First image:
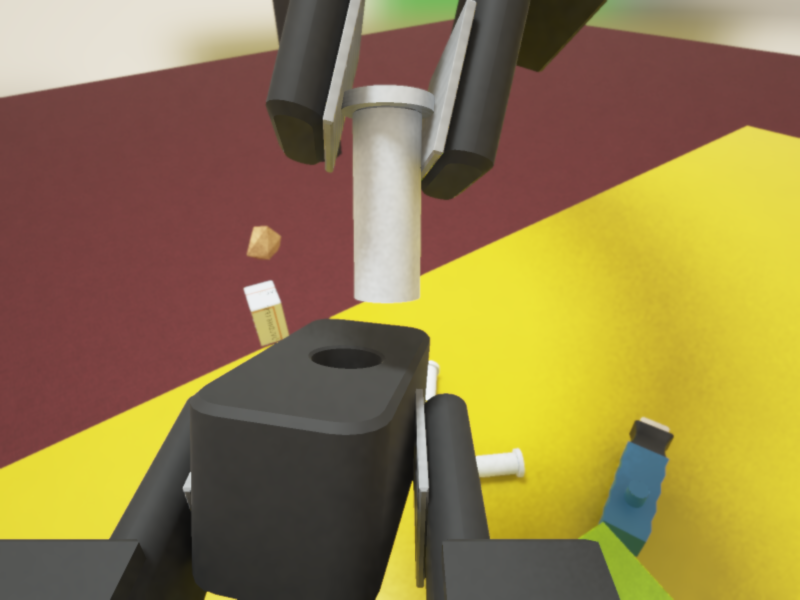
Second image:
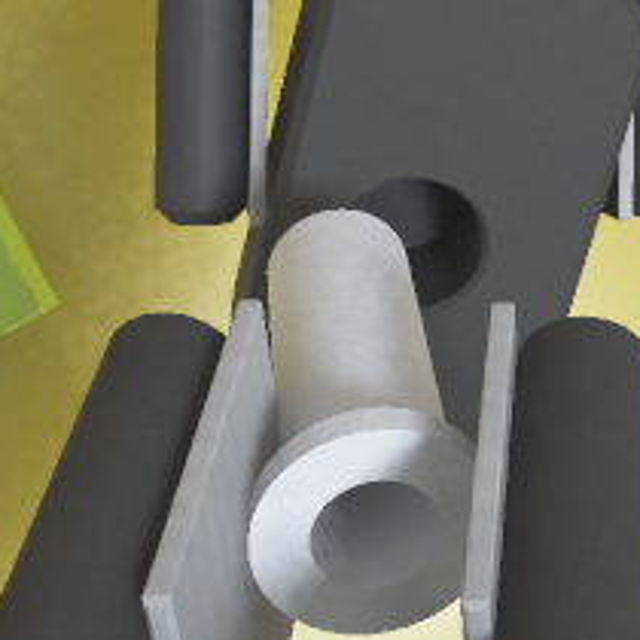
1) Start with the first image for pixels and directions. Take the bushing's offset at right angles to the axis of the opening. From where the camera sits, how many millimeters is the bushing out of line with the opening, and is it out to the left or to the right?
6 mm, to the right
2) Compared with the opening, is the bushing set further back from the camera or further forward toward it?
Further forward
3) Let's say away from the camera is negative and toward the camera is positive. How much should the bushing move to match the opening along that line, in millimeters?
-4 mm
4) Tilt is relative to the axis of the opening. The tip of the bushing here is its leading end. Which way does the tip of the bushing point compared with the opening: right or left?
Right
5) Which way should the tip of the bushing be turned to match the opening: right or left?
Left
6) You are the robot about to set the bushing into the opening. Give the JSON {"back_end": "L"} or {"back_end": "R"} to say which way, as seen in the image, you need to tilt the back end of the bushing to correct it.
{"back_end": "R"}
